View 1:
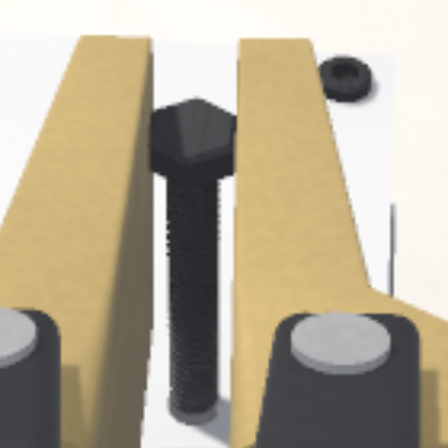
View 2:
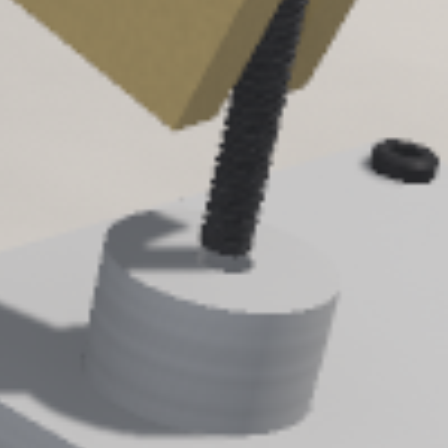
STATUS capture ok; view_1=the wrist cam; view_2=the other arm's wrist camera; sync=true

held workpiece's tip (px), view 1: (194, 396)
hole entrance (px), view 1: (194, 403)
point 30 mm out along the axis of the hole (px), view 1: (192, 128)
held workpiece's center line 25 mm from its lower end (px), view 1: (192, 171)
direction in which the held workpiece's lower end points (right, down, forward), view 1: [-0.02, 0.79, 0.61]
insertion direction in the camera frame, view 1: [-0.02, 0.79, 0.61]
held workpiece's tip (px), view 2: (224, 245)
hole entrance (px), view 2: (223, 259)
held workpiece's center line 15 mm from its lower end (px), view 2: (269, 43)
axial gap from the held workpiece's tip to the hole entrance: 1.0 mm
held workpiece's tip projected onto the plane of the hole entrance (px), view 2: (221, 258)
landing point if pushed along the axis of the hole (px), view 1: (194, 404)
